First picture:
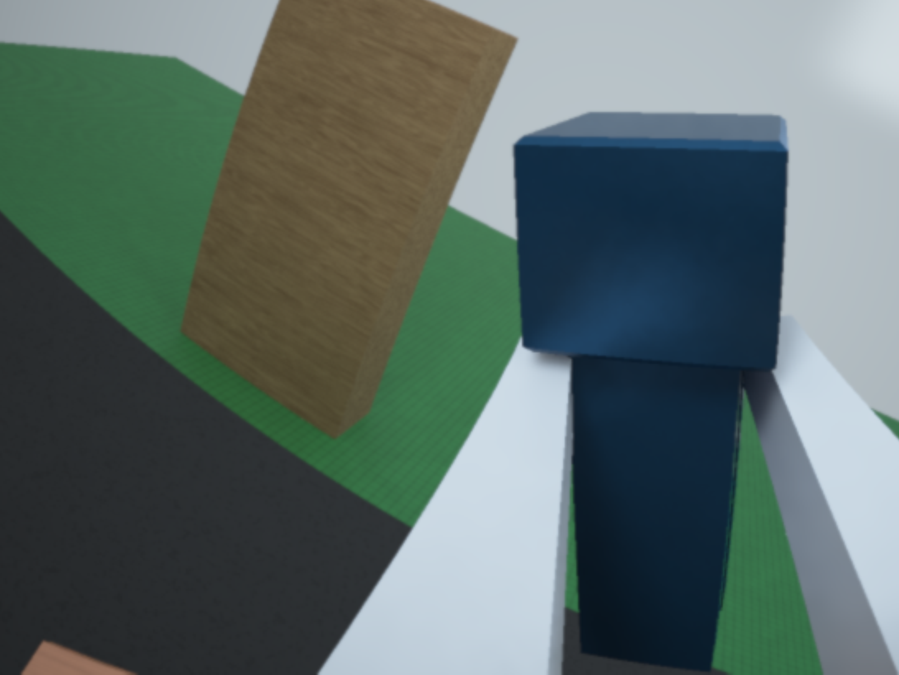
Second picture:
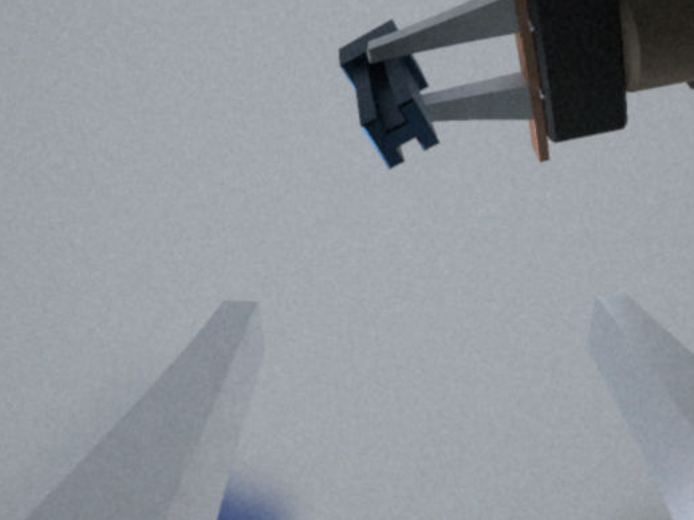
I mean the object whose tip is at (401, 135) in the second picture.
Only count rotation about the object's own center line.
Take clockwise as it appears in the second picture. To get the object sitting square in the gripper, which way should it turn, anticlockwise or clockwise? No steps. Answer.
Clockwise
